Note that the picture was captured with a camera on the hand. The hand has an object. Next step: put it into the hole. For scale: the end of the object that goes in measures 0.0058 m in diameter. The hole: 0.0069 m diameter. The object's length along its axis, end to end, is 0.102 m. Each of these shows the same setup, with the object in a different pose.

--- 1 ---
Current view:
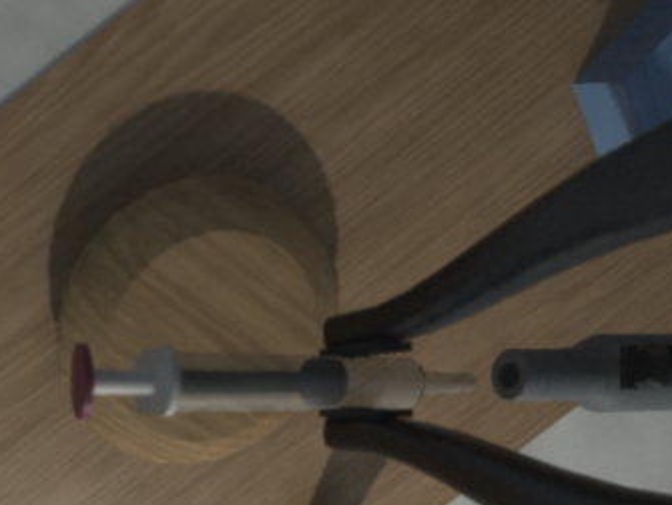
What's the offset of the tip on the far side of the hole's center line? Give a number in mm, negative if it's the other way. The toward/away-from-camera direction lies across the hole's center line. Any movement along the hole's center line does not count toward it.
9.3
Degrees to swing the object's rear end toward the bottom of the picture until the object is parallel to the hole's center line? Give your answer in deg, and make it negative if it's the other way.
1
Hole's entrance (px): (508, 375)
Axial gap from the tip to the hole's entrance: 3.8 mm

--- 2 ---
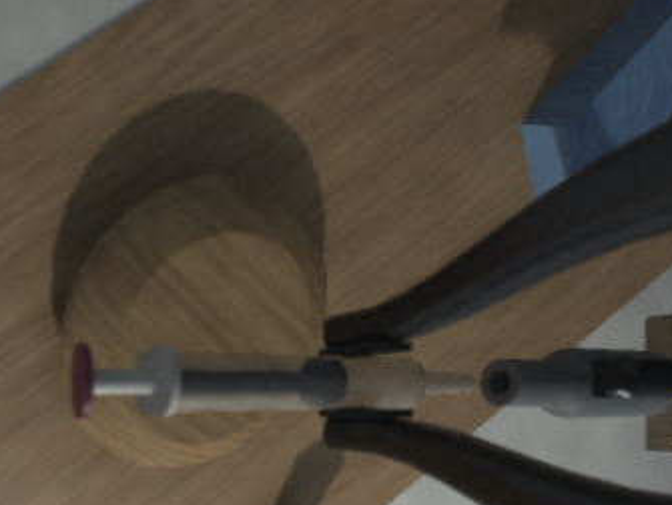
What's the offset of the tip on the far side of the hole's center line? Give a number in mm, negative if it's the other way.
0.0
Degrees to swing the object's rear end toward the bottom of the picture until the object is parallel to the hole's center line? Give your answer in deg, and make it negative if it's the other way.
0
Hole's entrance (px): (499, 382)
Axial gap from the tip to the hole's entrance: 10.8 mm

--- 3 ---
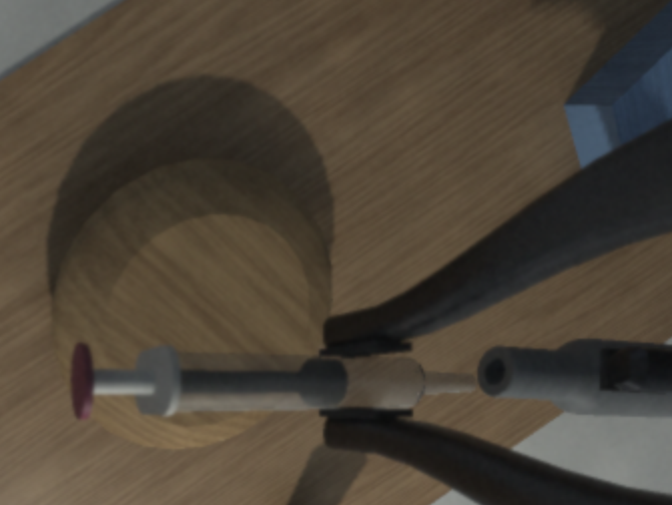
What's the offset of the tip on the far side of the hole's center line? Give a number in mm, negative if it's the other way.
5.2
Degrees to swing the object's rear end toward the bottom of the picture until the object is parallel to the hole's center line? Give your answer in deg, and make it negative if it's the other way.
-2
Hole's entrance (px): (494, 371)
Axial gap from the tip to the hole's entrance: 2.8 mm

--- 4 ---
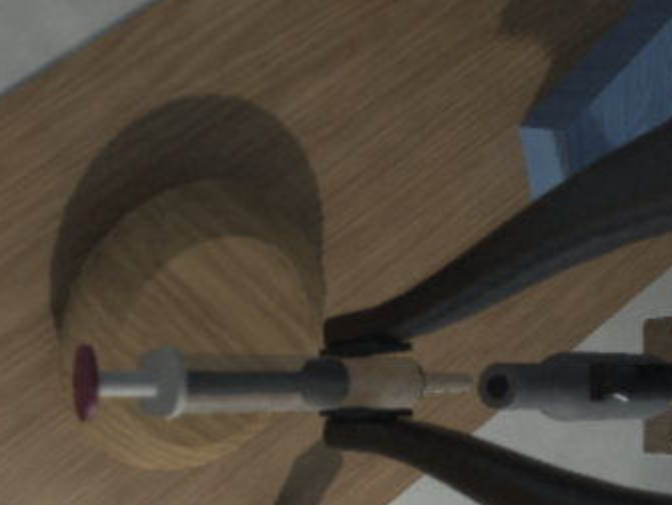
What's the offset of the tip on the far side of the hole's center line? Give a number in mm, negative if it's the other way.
0.7
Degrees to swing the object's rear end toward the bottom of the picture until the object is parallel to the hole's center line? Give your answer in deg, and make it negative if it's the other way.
0
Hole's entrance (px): (496, 386)
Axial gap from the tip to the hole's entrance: 10.4 mm

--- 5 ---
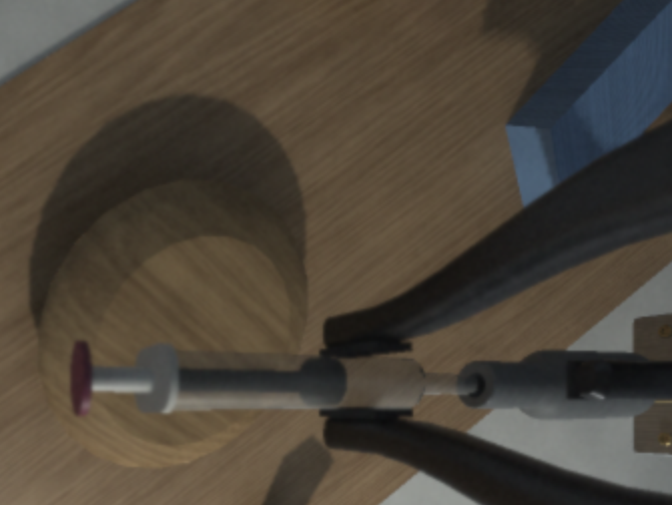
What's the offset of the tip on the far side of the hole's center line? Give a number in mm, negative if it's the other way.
-3.4
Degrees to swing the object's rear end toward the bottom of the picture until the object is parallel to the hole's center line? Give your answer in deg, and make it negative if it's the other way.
1
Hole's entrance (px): (474, 384)
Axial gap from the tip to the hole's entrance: 5.1 mm

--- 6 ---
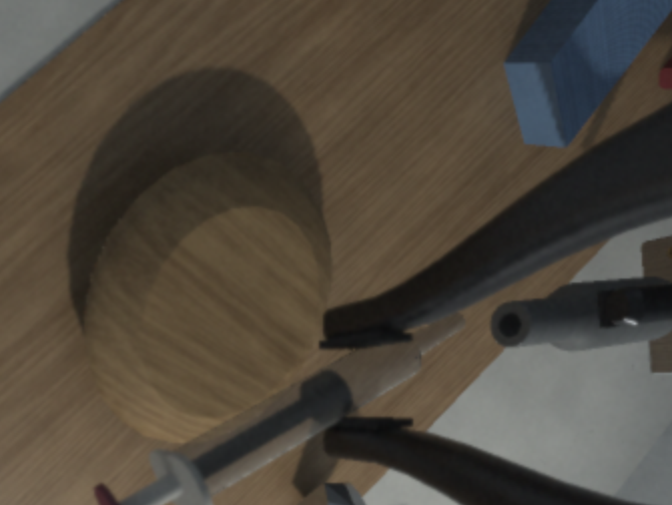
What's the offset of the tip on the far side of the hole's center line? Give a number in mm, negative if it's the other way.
-2.5
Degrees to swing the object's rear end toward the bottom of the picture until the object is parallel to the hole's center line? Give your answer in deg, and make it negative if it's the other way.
-18
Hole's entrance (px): (509, 324)
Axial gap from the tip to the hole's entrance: 22.0 mm

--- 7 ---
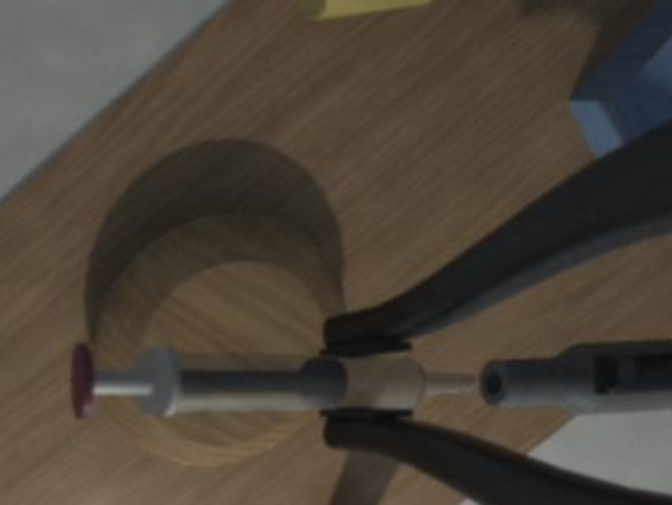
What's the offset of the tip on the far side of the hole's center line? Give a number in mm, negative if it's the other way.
-5.9
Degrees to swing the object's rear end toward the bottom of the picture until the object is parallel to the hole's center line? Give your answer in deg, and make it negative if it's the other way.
2
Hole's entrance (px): (492, 383)
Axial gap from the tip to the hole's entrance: 10.7 mm

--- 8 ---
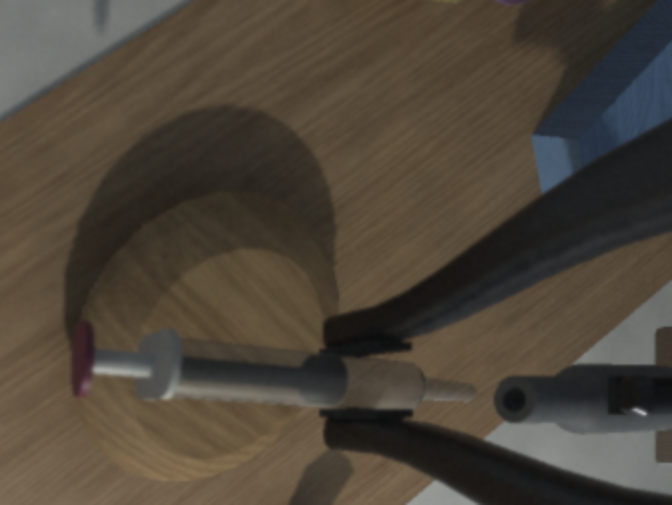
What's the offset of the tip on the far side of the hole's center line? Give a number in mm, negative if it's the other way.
2.2
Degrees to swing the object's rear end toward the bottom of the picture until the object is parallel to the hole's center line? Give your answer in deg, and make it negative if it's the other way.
4
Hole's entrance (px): (513, 399)
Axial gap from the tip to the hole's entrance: 13.6 mm
